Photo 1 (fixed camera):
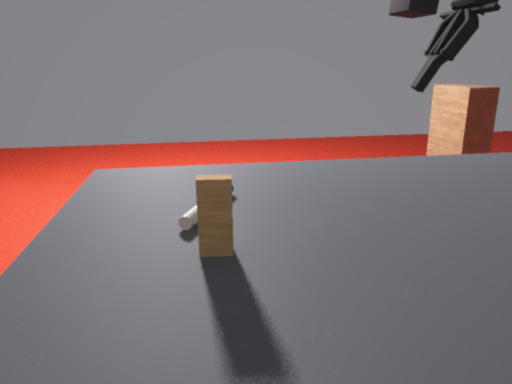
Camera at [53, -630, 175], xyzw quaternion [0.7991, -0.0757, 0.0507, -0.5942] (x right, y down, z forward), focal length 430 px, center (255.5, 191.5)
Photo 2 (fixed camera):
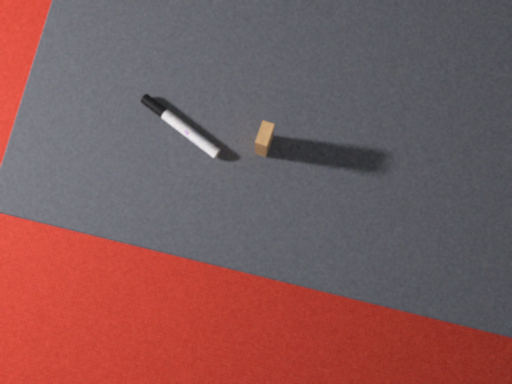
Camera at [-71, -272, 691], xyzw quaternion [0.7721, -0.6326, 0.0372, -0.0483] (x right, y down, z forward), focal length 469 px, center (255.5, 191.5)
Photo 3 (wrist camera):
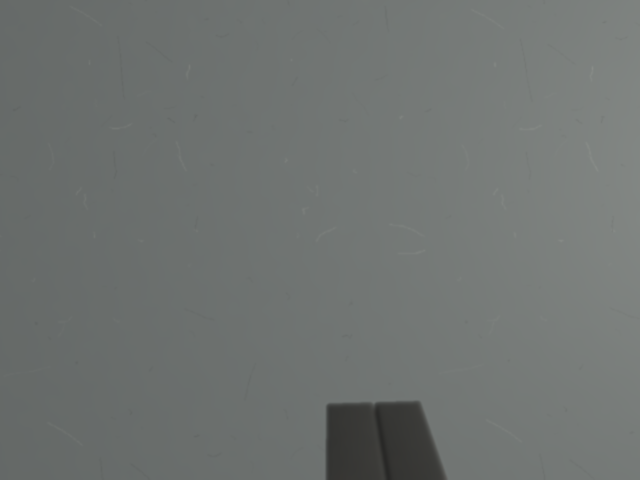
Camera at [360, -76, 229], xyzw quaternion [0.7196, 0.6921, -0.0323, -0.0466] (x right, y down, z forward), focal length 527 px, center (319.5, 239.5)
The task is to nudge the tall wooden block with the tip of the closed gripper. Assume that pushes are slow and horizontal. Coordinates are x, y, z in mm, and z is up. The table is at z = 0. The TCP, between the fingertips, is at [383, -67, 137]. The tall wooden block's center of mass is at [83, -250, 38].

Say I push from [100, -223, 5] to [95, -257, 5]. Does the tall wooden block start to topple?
No.

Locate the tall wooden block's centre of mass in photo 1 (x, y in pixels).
[215, 215]
